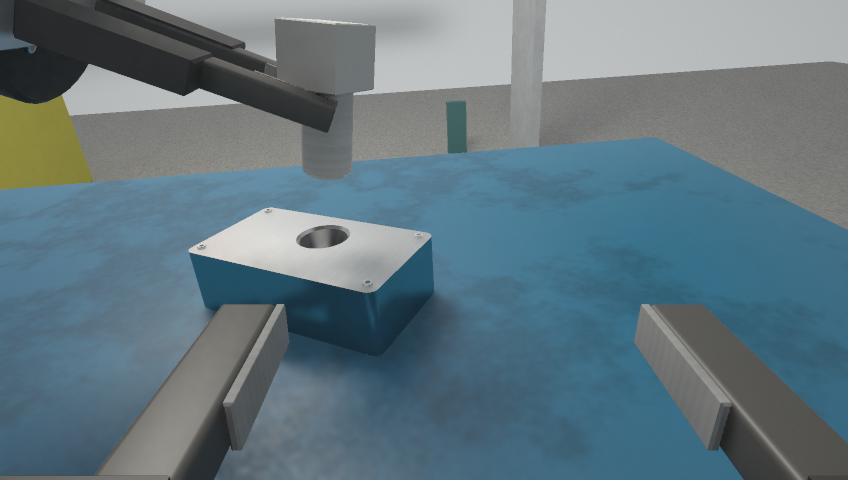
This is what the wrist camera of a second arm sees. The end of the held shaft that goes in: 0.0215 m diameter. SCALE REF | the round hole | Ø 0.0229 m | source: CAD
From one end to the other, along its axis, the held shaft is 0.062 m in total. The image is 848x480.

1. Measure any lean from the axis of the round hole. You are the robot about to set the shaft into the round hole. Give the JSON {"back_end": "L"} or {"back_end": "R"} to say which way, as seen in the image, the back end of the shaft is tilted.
{"back_end": "R"}
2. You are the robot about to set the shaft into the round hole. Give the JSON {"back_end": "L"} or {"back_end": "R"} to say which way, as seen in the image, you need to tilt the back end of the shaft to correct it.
{"back_end": "L"}
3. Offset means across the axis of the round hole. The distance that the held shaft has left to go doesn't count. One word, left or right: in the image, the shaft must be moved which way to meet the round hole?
left
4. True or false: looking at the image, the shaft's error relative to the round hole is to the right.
True
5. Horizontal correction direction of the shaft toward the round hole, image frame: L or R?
L
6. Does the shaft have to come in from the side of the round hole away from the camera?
No
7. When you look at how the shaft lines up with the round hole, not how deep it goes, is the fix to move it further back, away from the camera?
Yes
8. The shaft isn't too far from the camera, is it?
No, it isn't.
